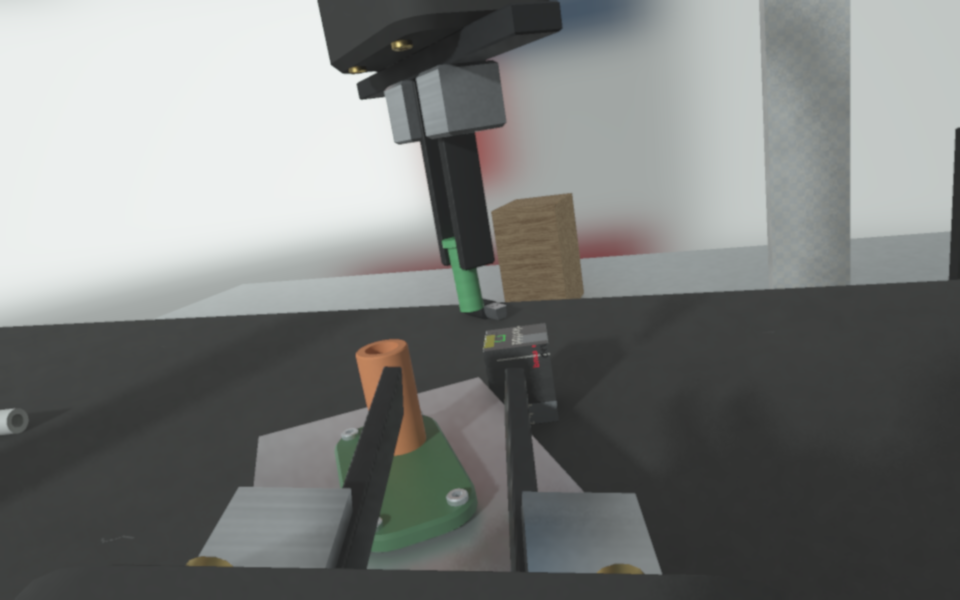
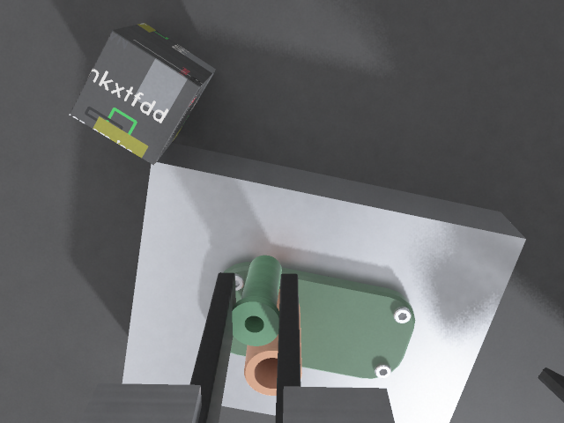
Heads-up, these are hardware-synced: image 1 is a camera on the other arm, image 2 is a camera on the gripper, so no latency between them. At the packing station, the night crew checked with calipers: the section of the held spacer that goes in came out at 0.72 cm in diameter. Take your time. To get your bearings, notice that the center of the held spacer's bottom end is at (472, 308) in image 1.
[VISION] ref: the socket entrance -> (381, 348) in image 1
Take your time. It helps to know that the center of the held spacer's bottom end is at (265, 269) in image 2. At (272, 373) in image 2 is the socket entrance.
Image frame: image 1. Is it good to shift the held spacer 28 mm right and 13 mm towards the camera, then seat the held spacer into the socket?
Not yet. That move goes the wrong way. Swing the held spacer's back end 3° towards the camera, pivoting on its tip. Move the held spacer 28 mm left and 13 mm towards the camera. Then slide it straight in.
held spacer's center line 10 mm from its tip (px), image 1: (466, 276)
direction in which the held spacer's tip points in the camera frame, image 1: [0.19, 0.96, 0.21]
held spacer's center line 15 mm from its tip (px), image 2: (258, 305)
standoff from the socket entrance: 3 mm
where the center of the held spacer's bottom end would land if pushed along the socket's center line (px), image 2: (266, 264)
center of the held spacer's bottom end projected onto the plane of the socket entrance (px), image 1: (473, 317)

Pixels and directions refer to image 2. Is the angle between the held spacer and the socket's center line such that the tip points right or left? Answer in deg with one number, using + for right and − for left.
3

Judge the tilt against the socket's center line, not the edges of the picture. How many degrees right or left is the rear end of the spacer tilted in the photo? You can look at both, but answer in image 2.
3° left.

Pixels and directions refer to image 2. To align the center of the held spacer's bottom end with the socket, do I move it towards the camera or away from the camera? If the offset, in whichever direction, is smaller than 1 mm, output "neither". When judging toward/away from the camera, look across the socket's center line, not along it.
away

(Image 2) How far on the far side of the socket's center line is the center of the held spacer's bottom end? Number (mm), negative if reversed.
-30
